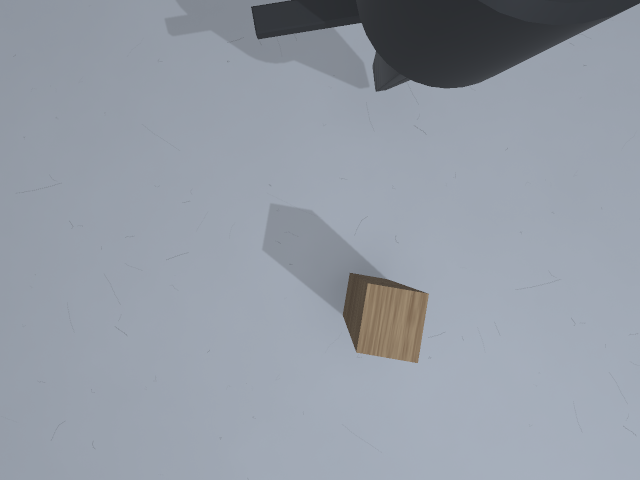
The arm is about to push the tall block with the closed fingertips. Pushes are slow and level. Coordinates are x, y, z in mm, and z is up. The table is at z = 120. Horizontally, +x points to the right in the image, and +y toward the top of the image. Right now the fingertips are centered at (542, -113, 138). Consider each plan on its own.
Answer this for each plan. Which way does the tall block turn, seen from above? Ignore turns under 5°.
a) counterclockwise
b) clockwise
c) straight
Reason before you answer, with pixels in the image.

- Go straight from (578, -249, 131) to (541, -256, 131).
Center of mass: (375, 307)
Path: (437, 298) to (376, 308)
Looking along the push, its line passes 7 mm left of the center of mass.
Pushing on the left turns it clockwise.
Answer: b

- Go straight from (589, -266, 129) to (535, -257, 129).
Center of mass: (375, 307)
Path: (452, 324) to (367, 310)
Looking along the push, its line passes 7 mm left of the center of mass.
Pushing on the left turns it clockwise.
Answer: b
